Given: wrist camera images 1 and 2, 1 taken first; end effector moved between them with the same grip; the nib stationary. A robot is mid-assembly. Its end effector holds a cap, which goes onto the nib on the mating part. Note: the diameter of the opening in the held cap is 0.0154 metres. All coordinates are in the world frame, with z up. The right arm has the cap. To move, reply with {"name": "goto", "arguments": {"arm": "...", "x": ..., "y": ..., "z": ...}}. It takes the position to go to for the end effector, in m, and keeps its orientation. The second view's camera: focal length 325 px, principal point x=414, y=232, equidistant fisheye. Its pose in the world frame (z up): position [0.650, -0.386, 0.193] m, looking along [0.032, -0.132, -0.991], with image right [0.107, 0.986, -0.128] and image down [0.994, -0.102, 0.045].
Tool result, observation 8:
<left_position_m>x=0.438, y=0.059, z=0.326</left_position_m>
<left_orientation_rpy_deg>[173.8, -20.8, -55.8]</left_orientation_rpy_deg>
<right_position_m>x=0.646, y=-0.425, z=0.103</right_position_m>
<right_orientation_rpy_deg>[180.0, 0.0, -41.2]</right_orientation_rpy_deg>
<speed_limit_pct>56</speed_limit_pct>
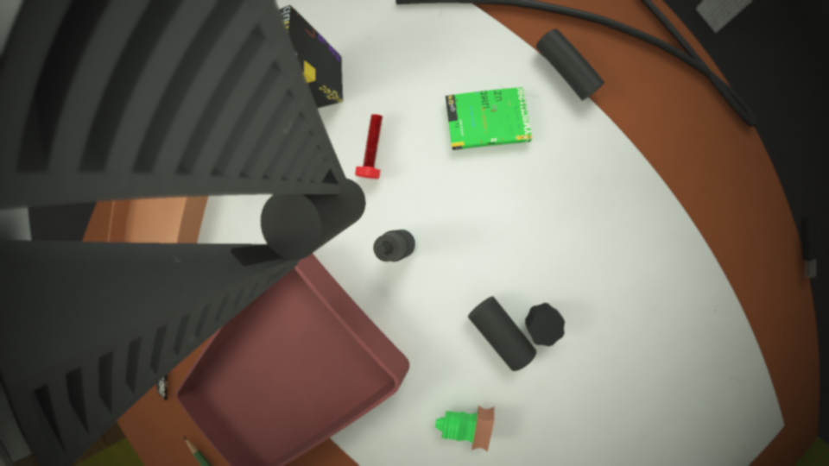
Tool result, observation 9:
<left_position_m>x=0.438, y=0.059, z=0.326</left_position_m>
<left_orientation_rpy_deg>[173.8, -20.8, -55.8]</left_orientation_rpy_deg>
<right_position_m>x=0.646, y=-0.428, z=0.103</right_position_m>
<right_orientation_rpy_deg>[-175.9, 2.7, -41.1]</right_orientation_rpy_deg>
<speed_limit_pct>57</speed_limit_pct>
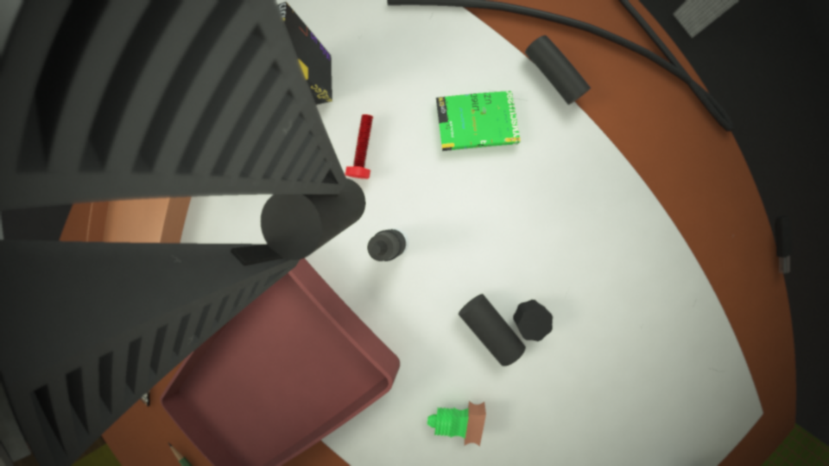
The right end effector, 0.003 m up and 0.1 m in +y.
{"name": "goto", "arguments": {"arm": "right", "x": 0.646, "y": -0.328, "z": 0.106}}
